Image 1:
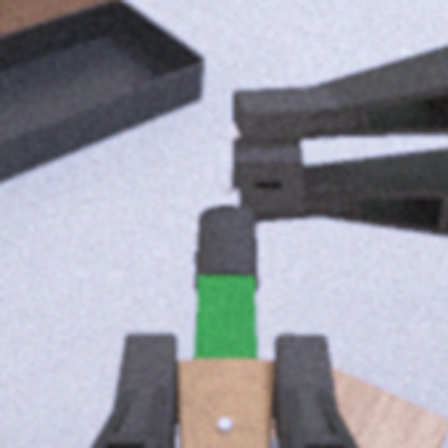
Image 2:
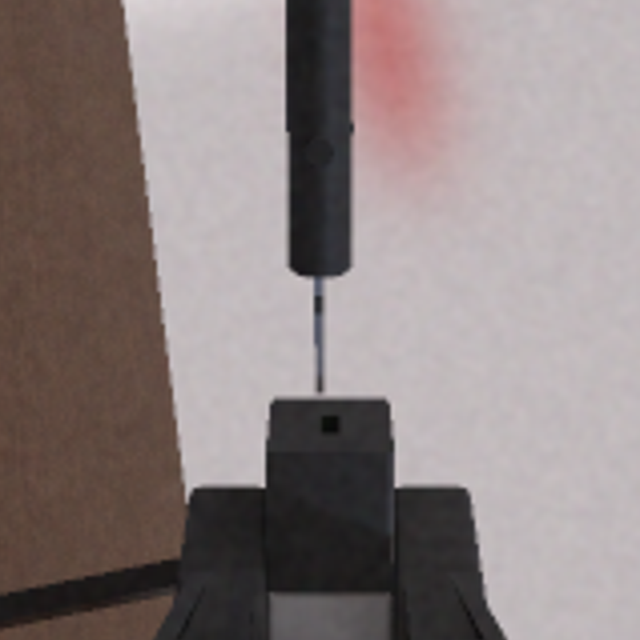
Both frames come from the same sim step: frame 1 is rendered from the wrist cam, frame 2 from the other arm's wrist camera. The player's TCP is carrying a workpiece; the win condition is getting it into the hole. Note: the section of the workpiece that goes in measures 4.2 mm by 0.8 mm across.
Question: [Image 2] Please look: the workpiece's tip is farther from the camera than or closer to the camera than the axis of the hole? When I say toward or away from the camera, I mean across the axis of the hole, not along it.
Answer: farther
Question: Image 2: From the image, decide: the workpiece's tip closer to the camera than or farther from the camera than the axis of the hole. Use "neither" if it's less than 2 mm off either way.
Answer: farther
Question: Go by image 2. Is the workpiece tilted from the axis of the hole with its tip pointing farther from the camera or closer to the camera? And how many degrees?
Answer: 0°
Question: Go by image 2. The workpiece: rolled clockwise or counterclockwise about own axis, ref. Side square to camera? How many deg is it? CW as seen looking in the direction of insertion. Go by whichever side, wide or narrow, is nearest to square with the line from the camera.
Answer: Can't tell exactly from this view: probably between 24° clockwise and 15° counterclockwise. A closer look or another angle would help.
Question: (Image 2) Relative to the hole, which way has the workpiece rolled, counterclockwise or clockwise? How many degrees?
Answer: Hard to tell from this view: somewhere between 15° clockwise and 13° counterclockwise. A closer look or another angle would help.
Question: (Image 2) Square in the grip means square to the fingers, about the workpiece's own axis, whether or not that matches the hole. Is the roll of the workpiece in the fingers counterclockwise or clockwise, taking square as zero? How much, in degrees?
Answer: Hard to tell from this view: probably between 24° clockwise and 4° counterclockwise. I'd look again from closer, or from another side.
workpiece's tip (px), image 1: (227, 191)
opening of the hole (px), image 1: (268, 186)
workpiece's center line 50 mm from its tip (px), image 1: (225, 342)
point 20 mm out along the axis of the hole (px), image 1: (272, 236)
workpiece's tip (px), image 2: (320, 386)
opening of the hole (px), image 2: (330, 423)
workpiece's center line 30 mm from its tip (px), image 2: (319, 36)
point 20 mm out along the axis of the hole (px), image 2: (330, 183)
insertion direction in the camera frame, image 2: [0.00, 0.97, 0.26]
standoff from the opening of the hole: 0.7 mm
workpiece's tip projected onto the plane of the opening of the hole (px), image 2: (320, 394)
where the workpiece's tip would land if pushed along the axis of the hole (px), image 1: (227, 190)
